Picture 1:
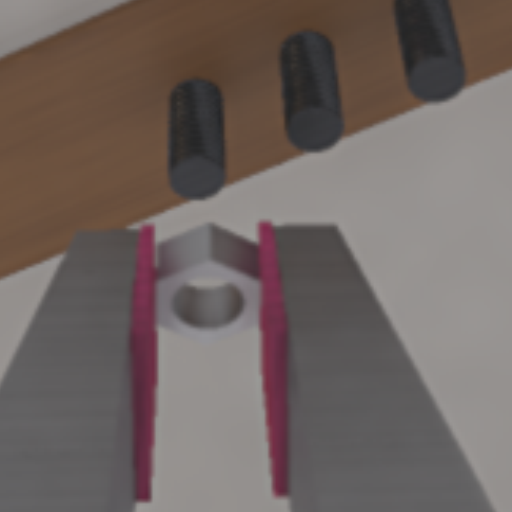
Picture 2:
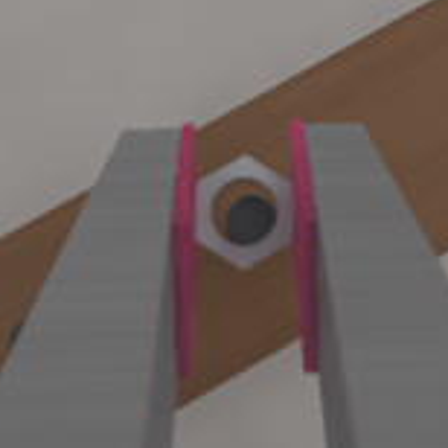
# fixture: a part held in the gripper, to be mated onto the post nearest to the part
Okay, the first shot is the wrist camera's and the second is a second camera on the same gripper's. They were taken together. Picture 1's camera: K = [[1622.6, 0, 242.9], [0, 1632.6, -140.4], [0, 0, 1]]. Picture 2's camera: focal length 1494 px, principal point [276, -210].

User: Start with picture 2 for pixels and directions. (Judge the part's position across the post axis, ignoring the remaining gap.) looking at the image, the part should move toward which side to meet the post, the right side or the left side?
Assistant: the right side
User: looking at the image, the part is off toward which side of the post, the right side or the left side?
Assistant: the left side
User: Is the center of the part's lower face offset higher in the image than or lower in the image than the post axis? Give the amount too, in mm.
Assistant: 0 mm
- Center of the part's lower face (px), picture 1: [207, 262]
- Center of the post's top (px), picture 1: [197, 180]
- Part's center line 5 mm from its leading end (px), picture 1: [208, 302]
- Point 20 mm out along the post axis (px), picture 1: [199, 335]
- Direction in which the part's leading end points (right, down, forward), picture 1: [-0.03, -0.53, 0.85]
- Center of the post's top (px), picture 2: [251, 222]
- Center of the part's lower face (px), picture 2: [244, 214]
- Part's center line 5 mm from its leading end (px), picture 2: [244, 211]
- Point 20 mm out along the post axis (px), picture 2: [252, 212]
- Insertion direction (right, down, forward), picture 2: [-0.02, 0.32, 0.95]
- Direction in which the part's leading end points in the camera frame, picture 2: [-0.02, 0.32, 0.95]
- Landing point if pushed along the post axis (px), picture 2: [244, 219]
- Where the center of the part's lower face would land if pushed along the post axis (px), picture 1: [205, 182]
